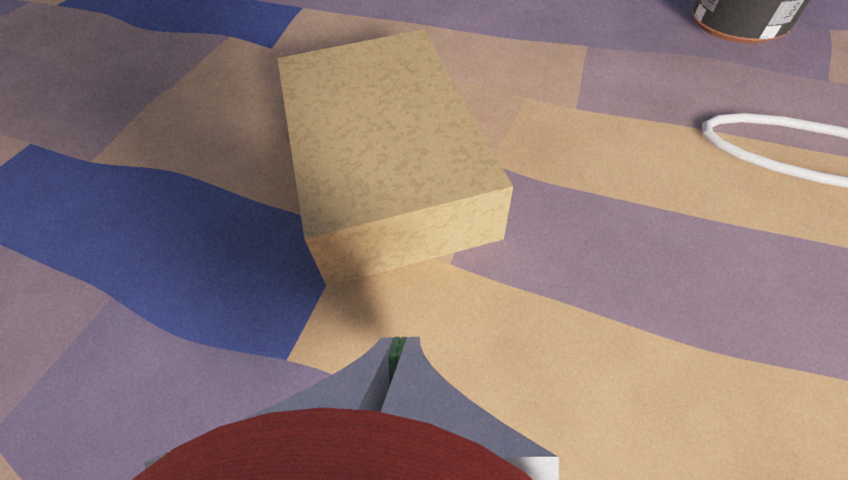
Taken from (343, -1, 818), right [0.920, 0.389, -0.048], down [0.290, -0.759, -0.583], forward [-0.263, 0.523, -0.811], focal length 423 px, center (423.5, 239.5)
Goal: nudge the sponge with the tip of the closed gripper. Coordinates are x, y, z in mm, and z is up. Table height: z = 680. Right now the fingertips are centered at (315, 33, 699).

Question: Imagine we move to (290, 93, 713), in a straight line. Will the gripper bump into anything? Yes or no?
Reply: Yes
